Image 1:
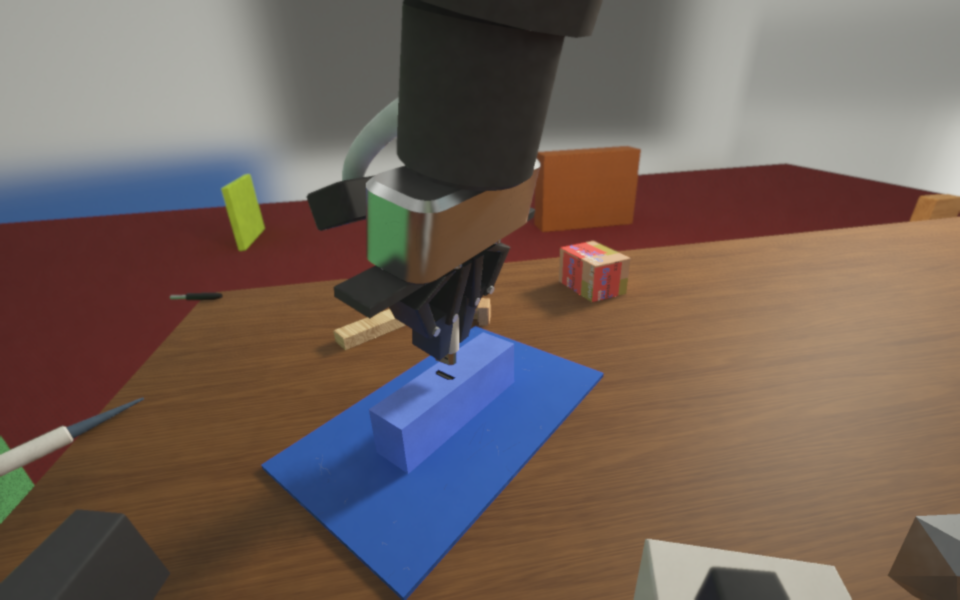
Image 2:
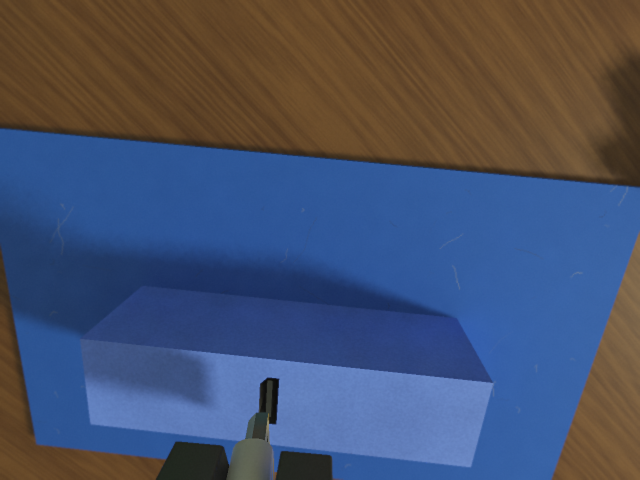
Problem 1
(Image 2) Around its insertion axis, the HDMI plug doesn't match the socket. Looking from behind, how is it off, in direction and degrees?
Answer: Counter-clockwise by 5°
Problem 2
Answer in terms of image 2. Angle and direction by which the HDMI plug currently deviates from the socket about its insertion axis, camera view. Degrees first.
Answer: 5° counterclockwise
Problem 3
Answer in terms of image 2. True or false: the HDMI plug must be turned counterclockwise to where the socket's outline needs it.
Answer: False
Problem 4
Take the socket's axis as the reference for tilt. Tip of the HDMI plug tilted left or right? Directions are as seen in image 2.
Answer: Left
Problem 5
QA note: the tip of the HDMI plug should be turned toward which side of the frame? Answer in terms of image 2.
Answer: Right
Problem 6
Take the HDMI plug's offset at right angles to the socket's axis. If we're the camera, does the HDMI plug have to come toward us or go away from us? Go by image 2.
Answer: toward us
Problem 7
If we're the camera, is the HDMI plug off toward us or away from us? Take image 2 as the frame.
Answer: away from us
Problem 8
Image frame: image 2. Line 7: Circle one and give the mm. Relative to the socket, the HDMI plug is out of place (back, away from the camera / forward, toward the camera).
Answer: Back, away from the camera, 1.1 mm
